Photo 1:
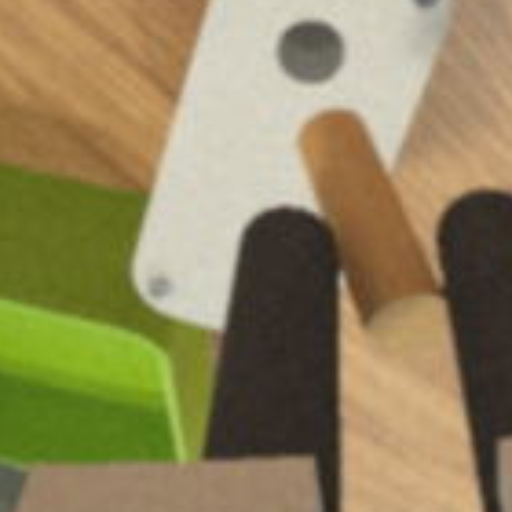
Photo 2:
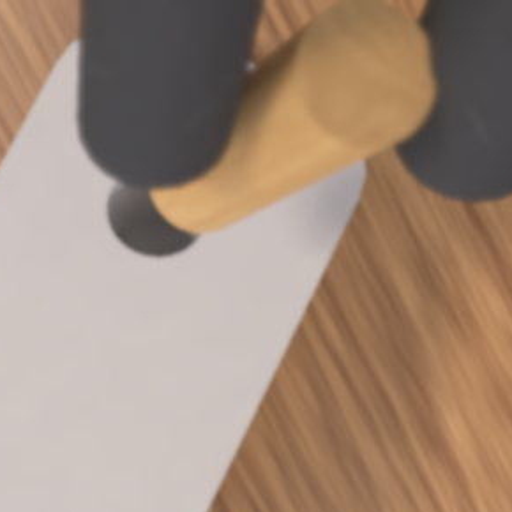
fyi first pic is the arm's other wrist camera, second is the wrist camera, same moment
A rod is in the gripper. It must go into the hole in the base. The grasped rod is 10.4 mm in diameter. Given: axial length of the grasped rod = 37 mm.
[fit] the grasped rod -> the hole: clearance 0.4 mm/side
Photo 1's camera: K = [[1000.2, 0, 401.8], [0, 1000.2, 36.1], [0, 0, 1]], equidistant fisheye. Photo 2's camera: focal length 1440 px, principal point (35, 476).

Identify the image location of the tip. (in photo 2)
(201, 178)
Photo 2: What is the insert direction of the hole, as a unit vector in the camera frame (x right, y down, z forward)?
[0.01, 0.23, 0.97]
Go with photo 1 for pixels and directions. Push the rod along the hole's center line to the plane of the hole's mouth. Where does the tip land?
(332, 82)
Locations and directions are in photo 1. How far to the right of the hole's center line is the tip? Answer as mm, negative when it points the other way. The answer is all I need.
4
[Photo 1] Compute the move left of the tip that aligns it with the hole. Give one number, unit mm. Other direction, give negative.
4
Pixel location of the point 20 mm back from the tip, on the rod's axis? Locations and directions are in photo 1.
(370, 231)
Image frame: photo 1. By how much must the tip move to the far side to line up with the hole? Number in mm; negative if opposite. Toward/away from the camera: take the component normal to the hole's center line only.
-5
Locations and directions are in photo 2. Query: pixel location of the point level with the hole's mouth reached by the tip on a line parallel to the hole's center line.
(183, 258)
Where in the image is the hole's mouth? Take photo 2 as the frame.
(157, 209)
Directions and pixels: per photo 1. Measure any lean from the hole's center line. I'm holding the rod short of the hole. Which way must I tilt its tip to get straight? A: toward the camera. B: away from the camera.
B
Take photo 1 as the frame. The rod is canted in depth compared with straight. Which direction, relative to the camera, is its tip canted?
Toward the camera
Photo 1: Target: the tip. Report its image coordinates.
(332, 137)
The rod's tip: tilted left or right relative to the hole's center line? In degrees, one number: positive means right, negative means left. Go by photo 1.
-14
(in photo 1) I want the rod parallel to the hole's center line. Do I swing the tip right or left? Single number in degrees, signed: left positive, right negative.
-14
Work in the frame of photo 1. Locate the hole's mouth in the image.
(311, 52)
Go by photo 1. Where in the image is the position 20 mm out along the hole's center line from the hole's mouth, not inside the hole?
(307, 104)
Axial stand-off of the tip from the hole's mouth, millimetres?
20 mm
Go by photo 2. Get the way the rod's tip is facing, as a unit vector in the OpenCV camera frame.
[-0.20, 0.00, 0.98]
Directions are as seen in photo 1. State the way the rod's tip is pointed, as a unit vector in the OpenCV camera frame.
[-0.29, -0.51, 0.81]
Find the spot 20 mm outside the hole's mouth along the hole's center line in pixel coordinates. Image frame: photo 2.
(171, 123)
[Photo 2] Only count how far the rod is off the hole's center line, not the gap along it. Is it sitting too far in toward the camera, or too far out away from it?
Too far in toward the camera
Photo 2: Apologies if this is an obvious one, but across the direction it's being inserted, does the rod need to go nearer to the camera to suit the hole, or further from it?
further
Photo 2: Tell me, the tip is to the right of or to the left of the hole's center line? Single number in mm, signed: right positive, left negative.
4
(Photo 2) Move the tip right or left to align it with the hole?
Left
